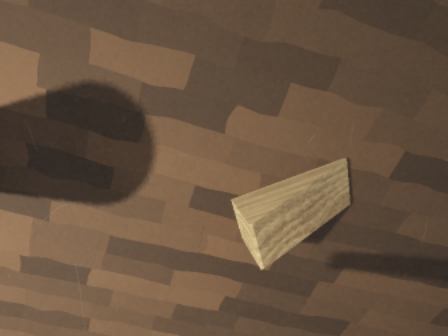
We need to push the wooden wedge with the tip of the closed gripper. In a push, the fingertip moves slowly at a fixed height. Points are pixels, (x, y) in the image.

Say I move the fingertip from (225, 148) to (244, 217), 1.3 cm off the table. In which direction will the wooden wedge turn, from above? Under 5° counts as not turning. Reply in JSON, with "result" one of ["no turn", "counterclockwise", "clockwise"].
{"result": "counterclockwise"}
